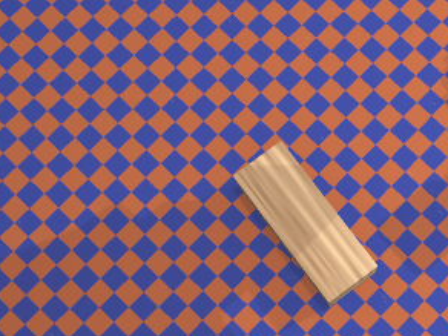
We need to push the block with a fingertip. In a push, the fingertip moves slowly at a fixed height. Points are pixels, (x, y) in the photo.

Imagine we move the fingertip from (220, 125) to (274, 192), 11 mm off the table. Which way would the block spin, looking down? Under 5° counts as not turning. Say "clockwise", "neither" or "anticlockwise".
neither
